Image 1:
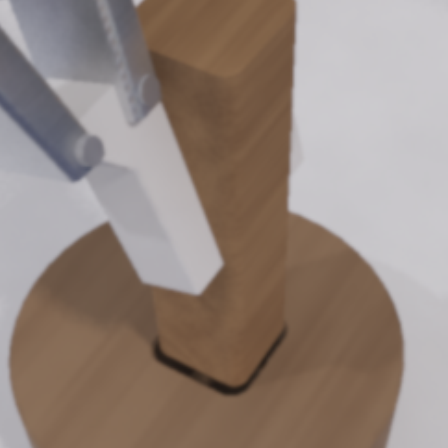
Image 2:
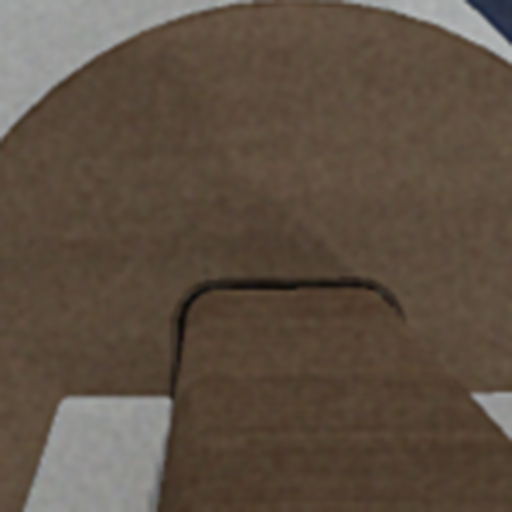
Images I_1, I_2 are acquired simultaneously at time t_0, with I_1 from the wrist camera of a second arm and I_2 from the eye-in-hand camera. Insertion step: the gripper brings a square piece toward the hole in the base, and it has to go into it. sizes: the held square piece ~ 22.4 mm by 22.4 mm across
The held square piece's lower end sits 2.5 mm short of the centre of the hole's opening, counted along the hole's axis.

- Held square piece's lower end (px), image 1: (222, 334)
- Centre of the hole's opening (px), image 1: (219, 338)
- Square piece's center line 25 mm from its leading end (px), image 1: (219, 262)
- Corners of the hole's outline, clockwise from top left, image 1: (202, 282), (291, 323), (237, 399), (146, 354)
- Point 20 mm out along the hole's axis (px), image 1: (217, 283)
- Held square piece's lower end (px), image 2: (293, 405)
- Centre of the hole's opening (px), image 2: (291, 409)
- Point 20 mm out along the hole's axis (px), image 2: (302, 455)
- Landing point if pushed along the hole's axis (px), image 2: (292, 400)
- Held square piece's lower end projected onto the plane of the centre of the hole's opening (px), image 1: (222, 340)
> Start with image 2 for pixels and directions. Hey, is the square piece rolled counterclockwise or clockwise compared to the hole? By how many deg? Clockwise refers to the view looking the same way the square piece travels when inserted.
0°
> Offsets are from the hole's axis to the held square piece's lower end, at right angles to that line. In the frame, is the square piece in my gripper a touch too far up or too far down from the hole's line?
up
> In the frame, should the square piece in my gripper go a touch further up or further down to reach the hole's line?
down
